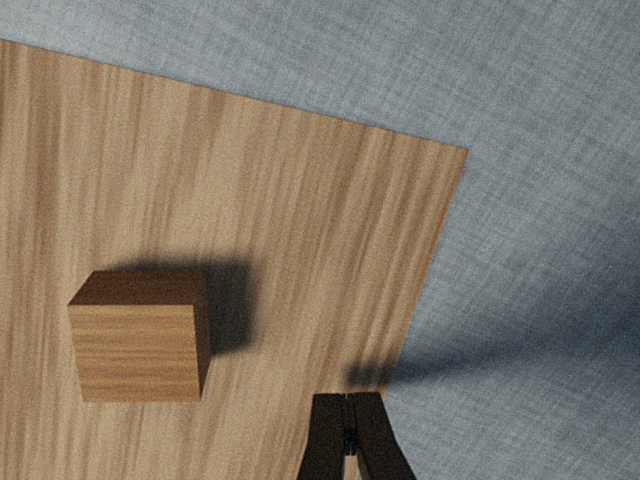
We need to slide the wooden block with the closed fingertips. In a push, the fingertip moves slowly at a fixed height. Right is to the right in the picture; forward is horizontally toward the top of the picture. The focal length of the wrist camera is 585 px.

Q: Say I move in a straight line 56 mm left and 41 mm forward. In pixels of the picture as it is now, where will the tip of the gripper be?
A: (153, 291)

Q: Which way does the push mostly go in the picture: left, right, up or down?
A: left

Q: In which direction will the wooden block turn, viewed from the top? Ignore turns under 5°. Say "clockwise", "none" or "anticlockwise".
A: anticlockwise

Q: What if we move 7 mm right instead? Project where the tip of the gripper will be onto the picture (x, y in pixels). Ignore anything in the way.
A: (368, 405)

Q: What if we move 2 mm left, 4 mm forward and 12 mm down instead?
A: (336, 372)

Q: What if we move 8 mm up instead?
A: (348, 424)

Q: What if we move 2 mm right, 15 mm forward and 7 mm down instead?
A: (353, 354)
